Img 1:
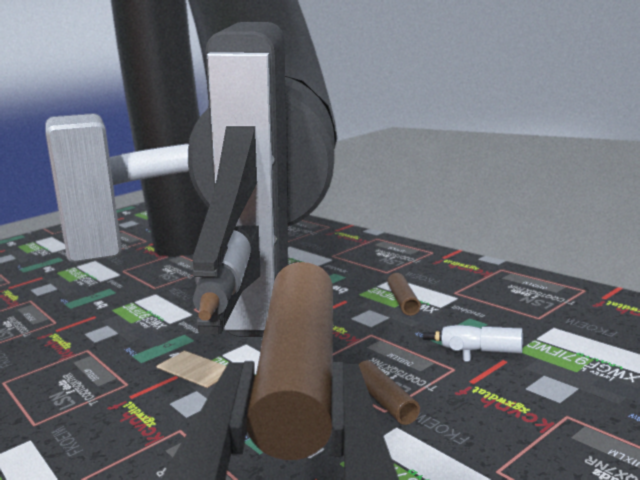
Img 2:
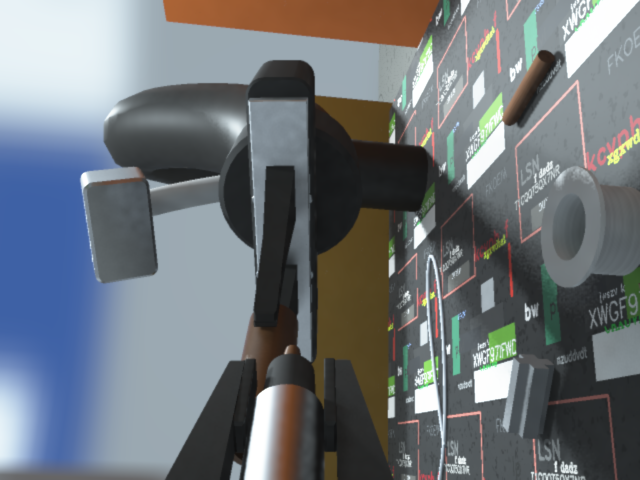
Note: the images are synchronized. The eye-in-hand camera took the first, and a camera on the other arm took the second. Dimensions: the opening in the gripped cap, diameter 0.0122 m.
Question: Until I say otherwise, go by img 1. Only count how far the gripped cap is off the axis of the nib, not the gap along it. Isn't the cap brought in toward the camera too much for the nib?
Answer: Yes
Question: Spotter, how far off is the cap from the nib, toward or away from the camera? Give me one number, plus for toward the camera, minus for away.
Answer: +15.7 mm
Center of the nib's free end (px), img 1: (204, 315)
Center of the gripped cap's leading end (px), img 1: (303, 288)
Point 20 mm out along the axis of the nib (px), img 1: (188, 356)
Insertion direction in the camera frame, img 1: [0.02, -0.38, 0.92]
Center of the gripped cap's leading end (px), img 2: (256, 444)
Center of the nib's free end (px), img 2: (292, 351)
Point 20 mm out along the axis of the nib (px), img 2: (296, 306)
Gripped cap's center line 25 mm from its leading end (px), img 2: (265, 381)
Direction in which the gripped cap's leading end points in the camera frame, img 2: [-0.01, 0.39, -0.92]
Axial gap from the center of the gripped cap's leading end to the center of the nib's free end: 1.8 mm
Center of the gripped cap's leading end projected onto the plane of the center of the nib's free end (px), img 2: (256, 449)
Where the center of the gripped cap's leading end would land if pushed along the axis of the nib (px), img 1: (303, 285)
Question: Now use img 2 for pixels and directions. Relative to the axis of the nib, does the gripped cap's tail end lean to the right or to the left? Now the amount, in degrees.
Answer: 0°
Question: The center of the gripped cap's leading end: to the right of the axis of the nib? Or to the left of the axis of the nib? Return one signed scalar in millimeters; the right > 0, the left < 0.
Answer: -5.6
